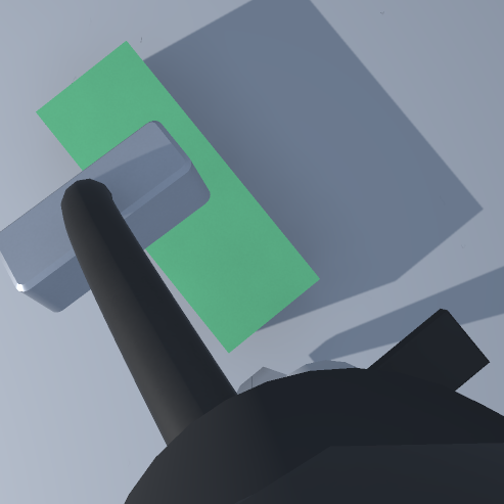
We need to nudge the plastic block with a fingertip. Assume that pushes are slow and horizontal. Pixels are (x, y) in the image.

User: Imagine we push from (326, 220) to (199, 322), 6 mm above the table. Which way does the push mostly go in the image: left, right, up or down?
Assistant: left

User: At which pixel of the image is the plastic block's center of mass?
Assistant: (178, 198)

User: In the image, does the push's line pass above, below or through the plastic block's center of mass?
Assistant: Below it

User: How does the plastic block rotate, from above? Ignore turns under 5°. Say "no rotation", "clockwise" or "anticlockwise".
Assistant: clockwise
